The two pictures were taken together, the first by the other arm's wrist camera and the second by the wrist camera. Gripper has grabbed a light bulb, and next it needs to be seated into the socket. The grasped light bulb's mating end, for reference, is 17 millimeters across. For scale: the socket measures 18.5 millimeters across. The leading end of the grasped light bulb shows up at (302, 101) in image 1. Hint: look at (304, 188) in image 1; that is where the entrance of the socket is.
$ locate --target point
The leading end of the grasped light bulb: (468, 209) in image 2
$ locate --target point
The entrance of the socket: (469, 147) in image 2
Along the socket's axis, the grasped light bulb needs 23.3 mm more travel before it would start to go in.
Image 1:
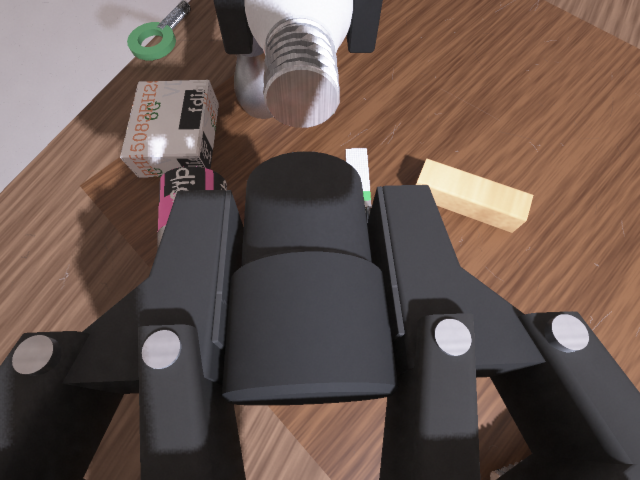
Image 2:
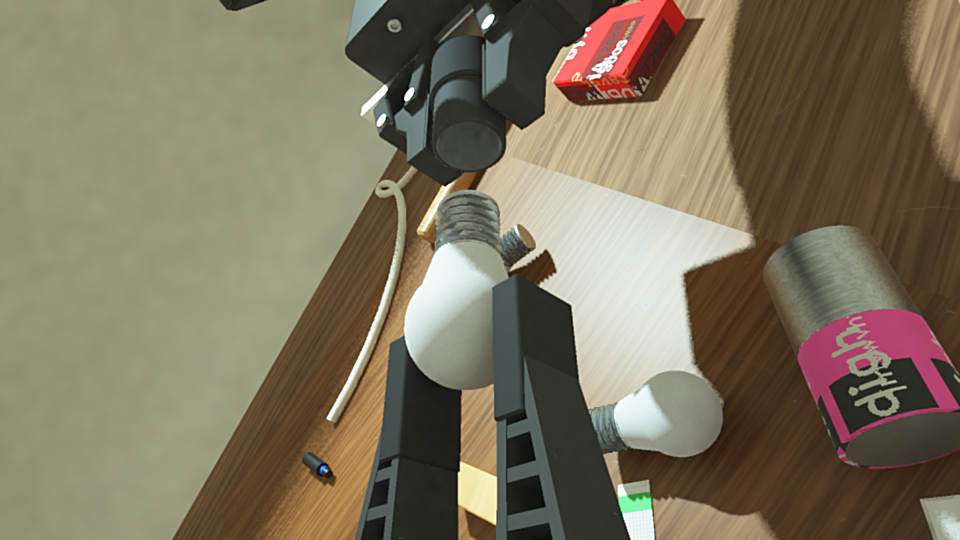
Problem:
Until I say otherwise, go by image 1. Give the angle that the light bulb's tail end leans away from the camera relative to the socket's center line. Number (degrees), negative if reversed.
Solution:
0.0
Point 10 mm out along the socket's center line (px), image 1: (303, 148)
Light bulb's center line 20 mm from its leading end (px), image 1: (300, 43)
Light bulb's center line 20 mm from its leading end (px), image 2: (467, 272)
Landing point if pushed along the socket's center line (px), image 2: (469, 147)
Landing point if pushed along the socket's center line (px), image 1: (304, 188)
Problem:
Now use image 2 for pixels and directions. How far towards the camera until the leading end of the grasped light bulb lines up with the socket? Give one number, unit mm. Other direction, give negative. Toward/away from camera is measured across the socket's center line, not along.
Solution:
0.0
